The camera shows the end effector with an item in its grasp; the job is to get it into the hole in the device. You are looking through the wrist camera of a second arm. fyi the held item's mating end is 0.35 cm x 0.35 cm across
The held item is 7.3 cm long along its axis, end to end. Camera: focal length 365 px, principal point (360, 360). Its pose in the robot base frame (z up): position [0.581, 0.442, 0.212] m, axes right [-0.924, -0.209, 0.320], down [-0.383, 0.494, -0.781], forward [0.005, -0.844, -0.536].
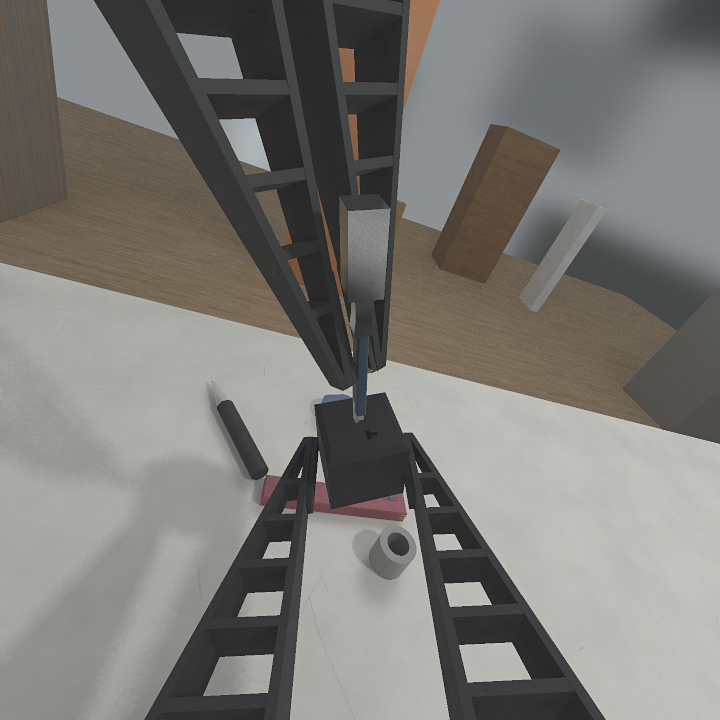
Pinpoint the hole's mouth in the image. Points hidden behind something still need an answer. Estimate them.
(371, 434)

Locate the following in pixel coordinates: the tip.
(358, 419)

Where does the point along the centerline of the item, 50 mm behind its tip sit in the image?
(361, 295)

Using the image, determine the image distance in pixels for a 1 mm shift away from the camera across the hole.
2.2

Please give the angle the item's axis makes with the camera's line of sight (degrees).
40 degrees

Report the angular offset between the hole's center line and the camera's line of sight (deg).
38 degrees

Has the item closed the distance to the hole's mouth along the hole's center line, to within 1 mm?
No

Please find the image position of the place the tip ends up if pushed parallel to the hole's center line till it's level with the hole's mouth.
(358, 435)

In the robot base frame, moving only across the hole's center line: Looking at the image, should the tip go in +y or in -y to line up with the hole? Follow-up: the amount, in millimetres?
-y, 2 mm

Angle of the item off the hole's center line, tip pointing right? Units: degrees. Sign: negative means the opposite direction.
0

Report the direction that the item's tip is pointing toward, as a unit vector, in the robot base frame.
[-0.27, -0.18, -0.95]

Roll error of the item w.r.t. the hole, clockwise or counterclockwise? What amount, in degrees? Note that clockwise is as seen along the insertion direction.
Hard to tell from this view: somewhere between 24 degrees clockwise and 7 degrees counterclockwise. A closer look or another angle would help.

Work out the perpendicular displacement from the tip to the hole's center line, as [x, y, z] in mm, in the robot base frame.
[-4.2, -1.7, 1.5]

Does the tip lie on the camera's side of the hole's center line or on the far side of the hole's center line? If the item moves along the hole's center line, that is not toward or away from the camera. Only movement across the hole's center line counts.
Camera's side

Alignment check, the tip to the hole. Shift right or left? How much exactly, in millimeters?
Right, 5 mm

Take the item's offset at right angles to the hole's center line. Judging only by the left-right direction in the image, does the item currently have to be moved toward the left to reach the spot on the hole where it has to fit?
No

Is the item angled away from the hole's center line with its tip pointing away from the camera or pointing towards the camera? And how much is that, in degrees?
Away, 1 degree

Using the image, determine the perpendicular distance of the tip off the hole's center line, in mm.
5 mm
